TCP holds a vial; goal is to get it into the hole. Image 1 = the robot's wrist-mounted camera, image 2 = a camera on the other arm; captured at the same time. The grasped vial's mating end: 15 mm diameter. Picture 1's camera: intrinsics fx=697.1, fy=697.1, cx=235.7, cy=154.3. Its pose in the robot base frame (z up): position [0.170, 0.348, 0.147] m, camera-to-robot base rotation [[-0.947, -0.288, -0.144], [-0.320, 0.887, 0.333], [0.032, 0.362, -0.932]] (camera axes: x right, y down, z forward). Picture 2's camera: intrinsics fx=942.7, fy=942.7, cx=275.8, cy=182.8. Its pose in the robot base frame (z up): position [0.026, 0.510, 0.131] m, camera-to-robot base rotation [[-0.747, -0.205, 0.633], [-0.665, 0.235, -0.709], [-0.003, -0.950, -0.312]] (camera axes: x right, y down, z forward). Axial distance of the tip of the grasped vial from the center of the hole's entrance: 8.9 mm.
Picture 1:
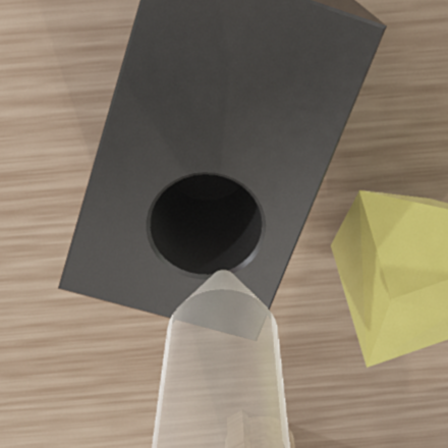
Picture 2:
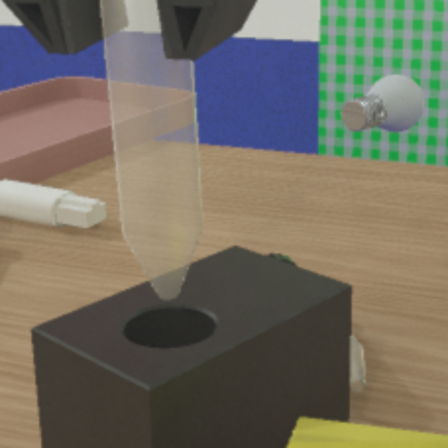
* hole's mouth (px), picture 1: [206, 227]
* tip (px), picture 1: [223, 280]
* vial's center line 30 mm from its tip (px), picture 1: [221, 427]
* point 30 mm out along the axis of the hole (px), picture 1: [204, 340]
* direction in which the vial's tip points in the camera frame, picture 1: [-0.01, -0.39, 0.92]
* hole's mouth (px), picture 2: [169, 324]
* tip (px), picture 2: [168, 295]
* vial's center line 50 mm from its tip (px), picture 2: [147, 33]
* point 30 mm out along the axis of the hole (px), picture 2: [163, 181]
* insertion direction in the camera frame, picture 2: [0.00, 0.95, 0.31]
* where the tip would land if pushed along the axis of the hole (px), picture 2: [170, 337]
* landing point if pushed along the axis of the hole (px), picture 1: [222, 252]

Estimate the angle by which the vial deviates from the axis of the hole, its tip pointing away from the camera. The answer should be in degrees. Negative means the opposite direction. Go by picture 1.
-2

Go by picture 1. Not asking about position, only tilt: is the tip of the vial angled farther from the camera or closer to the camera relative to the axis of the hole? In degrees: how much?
closer, 2°

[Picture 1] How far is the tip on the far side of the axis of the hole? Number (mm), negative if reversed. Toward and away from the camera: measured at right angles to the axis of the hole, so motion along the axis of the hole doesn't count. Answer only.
4.6

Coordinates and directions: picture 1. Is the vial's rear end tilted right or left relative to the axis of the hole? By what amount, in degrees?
left, 1°

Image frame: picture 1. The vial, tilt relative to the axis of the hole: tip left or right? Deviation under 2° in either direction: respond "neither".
neither
